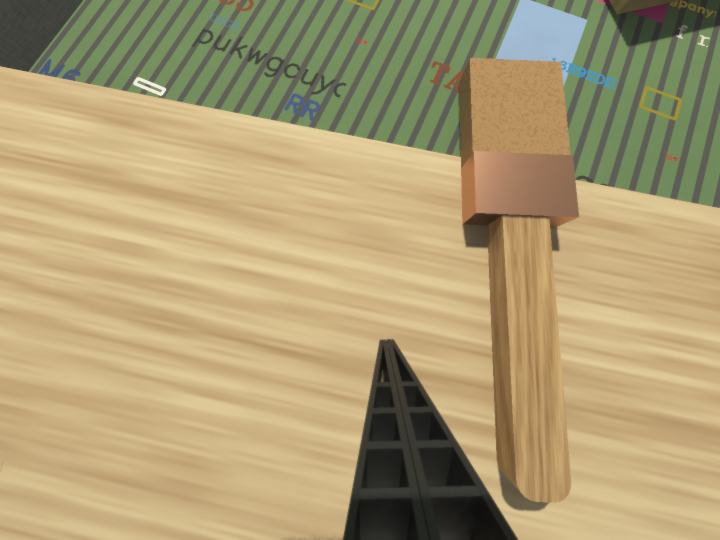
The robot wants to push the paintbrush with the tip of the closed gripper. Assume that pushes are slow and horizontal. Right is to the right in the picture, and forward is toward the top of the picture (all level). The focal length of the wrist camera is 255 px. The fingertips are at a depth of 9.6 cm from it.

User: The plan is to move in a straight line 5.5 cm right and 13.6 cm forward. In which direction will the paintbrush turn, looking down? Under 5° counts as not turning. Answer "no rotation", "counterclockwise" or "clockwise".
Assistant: clockwise

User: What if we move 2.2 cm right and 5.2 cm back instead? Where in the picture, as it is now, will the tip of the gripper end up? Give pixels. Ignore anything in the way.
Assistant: (453, 509)
